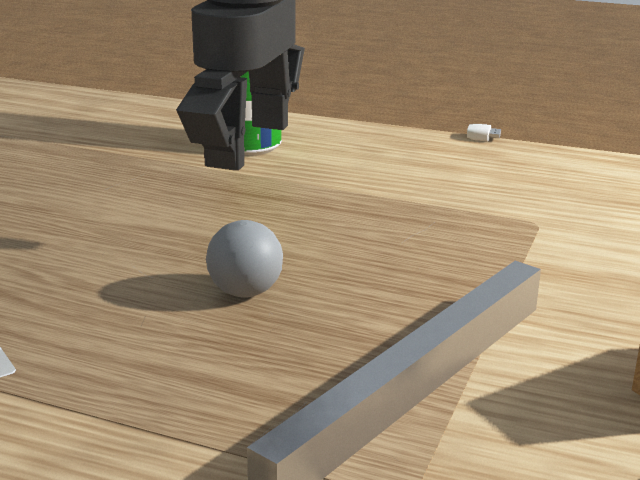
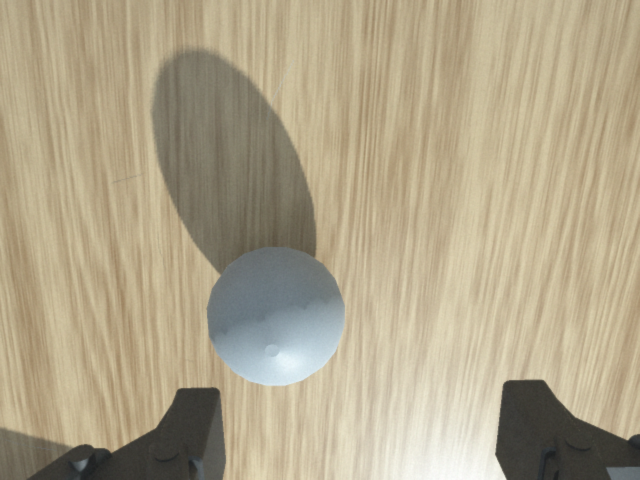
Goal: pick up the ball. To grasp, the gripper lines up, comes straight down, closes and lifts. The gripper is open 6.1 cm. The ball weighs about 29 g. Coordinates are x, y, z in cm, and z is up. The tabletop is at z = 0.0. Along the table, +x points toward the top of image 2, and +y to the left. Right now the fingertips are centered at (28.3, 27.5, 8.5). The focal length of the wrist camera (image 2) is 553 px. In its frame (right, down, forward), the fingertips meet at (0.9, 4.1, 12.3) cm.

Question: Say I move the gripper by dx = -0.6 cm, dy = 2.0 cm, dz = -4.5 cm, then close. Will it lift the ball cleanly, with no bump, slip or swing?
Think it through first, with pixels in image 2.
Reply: Open fingertips: (180, 347) and (382, 342)
Their height above the table: 4.0 cm
Way in: clear.
The fingers overlap it by 0.5 cm from their tips.
They meet a corner or a slope.
That's too steep for friction to hold.
Answer: No.

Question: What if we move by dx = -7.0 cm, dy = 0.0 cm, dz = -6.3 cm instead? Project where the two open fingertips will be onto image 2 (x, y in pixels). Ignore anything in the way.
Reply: (259, 472) and (423, 468)
